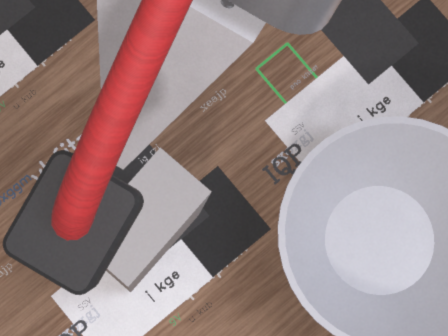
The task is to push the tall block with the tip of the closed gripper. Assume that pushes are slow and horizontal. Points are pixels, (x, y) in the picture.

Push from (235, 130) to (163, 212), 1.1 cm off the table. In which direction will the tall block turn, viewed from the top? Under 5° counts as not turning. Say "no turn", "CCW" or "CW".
no turn
